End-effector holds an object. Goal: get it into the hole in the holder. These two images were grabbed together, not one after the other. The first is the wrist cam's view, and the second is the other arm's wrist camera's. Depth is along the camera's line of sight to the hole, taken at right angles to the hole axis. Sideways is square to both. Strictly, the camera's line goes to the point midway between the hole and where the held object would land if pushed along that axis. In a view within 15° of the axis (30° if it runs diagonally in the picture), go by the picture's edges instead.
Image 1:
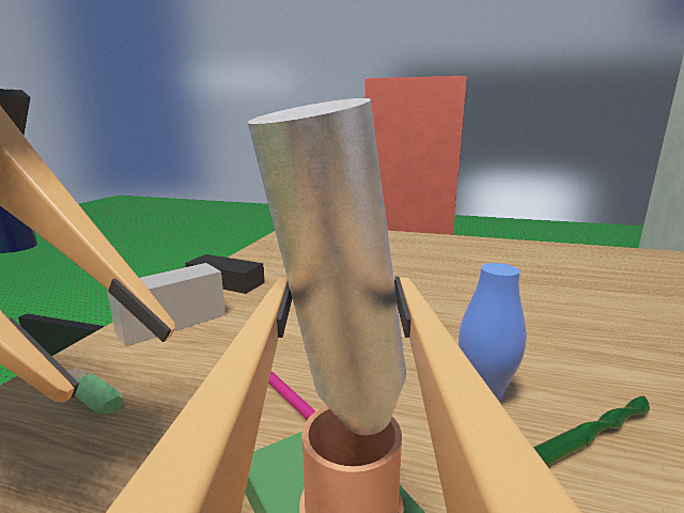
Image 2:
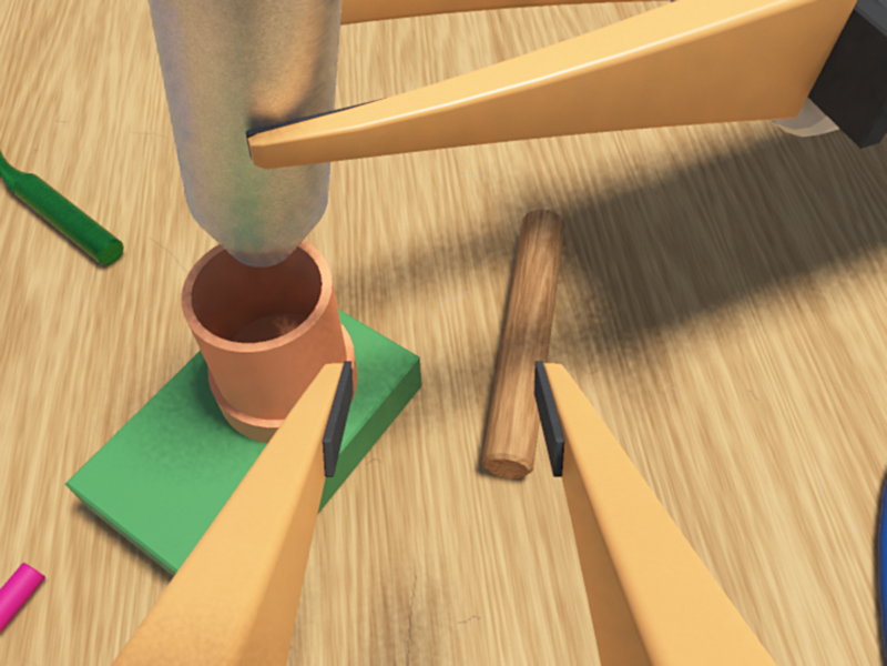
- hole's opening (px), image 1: (351, 432)
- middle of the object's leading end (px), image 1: (367, 416)
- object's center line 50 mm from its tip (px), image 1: (343, 290)
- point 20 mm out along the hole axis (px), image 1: (352, 385)
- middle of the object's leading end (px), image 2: (260, 237)
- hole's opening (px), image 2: (257, 288)
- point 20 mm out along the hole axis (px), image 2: (238, 233)
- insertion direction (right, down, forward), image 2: [0.01, 0.55, 0.83]
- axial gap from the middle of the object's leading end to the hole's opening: 10.9 mm
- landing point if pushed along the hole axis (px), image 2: (269, 266)
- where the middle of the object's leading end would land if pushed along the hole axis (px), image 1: (367, 441)
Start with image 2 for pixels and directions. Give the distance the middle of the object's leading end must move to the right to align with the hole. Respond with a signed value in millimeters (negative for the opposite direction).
-4.4
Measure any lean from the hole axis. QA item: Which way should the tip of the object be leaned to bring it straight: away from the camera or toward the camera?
The tip should be leaned 9° toward the camera.
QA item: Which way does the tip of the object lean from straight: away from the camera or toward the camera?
The tip leans 9° away from the camera.
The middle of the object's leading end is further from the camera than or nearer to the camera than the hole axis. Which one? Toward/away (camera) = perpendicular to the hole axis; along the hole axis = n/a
further
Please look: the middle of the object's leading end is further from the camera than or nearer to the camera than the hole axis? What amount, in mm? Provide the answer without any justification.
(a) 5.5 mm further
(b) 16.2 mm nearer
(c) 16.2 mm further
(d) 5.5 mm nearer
a
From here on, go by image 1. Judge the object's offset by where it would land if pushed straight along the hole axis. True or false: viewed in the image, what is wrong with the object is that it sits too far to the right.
True
